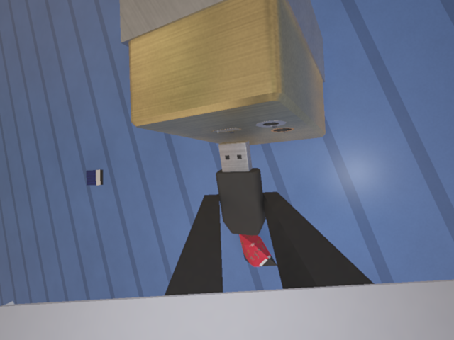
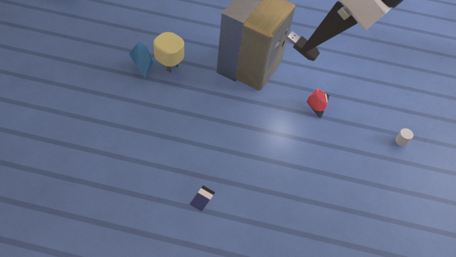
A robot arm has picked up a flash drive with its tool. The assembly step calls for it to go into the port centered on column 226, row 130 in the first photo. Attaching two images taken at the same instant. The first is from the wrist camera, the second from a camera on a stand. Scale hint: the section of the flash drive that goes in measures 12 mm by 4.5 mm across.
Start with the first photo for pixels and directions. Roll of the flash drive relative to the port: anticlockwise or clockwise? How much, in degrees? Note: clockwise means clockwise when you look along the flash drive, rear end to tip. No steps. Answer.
3° clockwise

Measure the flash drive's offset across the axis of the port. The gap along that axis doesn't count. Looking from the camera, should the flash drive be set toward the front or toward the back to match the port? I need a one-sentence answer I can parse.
It should be set toward the back.

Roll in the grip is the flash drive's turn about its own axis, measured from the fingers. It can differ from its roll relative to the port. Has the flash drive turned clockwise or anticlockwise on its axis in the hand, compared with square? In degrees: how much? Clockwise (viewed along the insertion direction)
26° anticlockwise

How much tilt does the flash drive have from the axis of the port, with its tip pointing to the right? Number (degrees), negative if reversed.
-5

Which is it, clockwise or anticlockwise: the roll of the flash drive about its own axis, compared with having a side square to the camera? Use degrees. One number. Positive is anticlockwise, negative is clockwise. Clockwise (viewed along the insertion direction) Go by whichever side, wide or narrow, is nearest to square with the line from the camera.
23

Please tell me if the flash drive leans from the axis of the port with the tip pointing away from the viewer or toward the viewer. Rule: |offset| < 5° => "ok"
toward
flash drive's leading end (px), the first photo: (233, 142)
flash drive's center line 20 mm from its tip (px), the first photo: (239, 188)
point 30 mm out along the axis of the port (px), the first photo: (229, 195)
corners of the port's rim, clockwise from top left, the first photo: (211, 131), (236, 127), (241, 129), (217, 132)
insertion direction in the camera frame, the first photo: [-0.04, -1.00, 0.03]
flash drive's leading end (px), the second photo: (288, 34)
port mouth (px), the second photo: (277, 43)
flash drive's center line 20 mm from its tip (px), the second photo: (302, 45)
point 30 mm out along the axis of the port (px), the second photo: (301, 54)
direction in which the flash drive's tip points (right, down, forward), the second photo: [-0.78, -0.63, 0.01]
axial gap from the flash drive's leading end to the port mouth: 8 mm
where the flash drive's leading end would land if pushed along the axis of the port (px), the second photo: (282, 31)
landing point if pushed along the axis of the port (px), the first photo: (232, 123)
